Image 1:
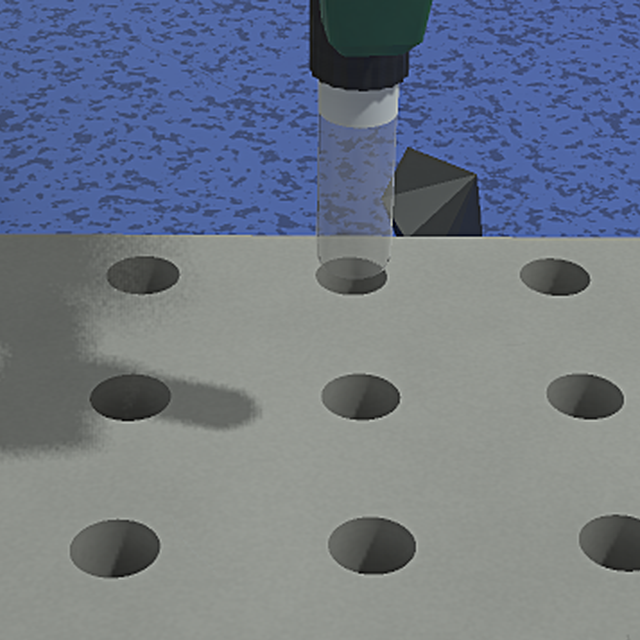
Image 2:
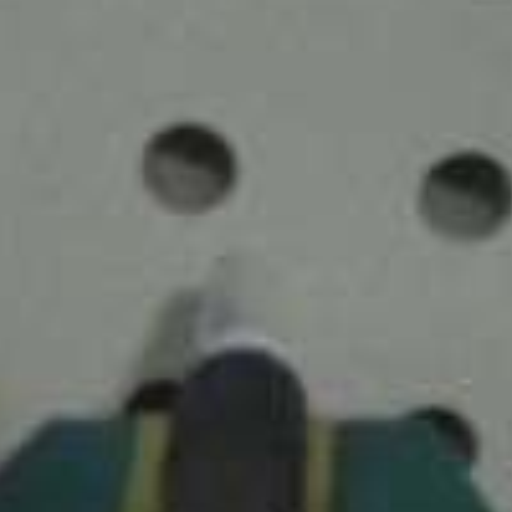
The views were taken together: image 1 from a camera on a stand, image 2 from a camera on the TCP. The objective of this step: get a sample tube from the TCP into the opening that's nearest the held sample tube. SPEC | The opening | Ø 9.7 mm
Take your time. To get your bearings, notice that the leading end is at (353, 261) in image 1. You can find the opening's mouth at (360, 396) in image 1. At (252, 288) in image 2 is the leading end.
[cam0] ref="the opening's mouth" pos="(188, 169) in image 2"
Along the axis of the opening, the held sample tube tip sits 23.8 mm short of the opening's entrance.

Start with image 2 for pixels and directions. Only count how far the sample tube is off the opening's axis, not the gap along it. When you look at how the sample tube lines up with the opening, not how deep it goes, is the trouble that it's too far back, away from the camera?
Yes
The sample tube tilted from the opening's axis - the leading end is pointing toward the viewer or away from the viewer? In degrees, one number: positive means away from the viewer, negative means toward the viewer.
0
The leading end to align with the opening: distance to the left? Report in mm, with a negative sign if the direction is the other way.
7.4
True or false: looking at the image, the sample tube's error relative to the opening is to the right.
True
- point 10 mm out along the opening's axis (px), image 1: (363, 328)
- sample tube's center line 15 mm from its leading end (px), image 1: (357, 139)
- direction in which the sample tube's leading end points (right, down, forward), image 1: [-0.06, 0.80, 0.60]
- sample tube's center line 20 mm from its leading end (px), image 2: (243, 389)
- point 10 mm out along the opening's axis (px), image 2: (181, 204)
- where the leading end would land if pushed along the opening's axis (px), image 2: (260, 193)
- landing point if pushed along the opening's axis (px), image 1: (348, 432)
